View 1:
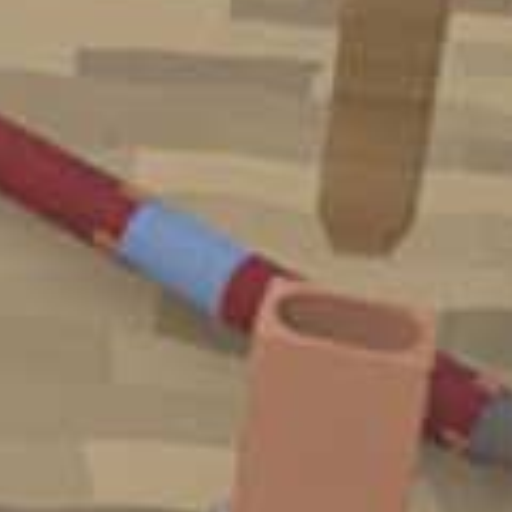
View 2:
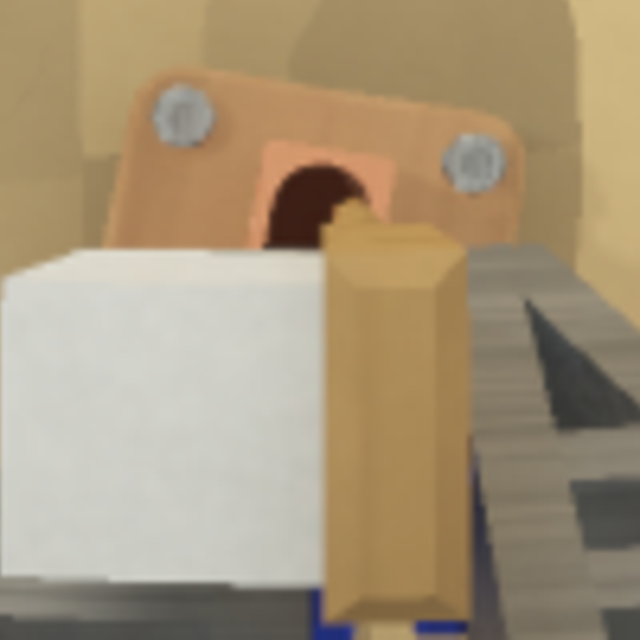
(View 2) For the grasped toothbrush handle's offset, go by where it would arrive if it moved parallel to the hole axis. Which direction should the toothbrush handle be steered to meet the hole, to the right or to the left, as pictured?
It should be steered to the left.

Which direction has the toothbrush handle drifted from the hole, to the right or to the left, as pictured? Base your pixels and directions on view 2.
It has drifted to the right.

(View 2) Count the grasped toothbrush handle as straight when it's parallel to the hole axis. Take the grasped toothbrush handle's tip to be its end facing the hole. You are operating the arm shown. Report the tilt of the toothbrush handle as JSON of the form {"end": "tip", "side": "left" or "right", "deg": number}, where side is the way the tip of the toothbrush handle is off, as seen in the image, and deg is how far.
{"end": "tip", "side": "right", "deg": 2}

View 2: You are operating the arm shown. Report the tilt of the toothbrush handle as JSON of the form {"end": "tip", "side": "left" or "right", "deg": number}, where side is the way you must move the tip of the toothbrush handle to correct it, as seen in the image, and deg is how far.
{"end": "tip", "side": "left", "deg": 2}

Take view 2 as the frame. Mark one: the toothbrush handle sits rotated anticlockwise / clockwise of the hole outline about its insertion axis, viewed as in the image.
anticlockwise
